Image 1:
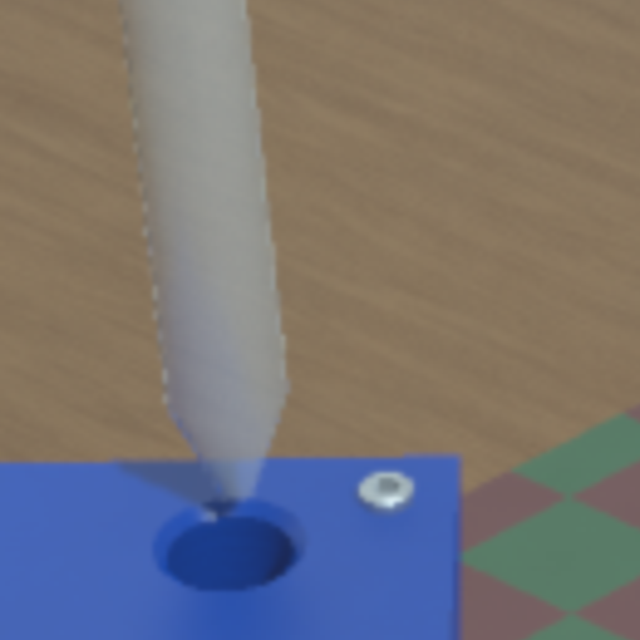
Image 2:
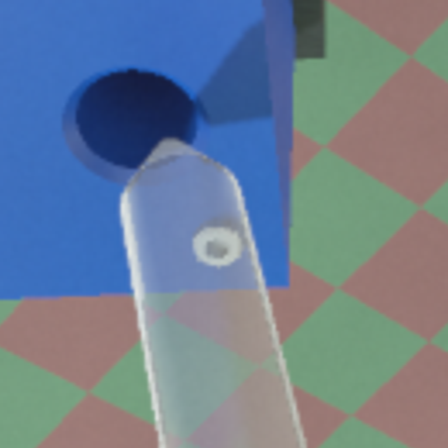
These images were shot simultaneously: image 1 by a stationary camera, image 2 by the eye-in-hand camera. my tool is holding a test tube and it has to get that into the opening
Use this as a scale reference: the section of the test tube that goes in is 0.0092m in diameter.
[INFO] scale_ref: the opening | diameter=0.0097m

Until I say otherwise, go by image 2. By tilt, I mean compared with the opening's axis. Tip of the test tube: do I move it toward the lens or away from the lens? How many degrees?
Toward the lens, 7°

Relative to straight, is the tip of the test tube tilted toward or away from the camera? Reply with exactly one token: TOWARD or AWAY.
AWAY

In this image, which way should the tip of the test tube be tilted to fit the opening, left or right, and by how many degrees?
Right, 9 degrees

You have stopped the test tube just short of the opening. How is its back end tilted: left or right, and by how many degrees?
Right, 9°
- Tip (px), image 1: [238, 493]
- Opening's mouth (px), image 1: [230, 544]
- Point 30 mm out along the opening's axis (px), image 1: [220, 220]
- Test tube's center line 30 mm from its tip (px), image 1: [197, 137]
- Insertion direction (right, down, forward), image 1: [-0.08, 0.89, 0.45]
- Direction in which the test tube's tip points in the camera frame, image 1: [0.03, 0.95, 0.30]
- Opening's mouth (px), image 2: [136, 127]
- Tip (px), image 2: [170, 151]
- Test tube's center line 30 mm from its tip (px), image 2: [217, 375]
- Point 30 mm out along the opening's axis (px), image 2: [107, 382]
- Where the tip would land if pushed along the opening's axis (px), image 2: [172, 131]
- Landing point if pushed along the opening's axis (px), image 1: [238, 522]

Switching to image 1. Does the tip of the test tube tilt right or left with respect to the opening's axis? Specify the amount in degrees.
Right, 4°

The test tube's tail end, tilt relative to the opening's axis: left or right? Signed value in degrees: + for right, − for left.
-4
